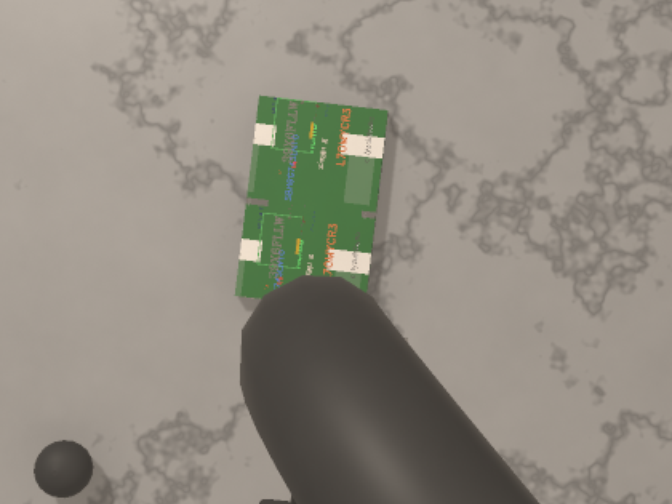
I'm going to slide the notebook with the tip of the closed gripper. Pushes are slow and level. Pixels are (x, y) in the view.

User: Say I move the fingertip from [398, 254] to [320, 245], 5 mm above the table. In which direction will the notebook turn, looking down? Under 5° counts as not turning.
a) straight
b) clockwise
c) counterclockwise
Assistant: b
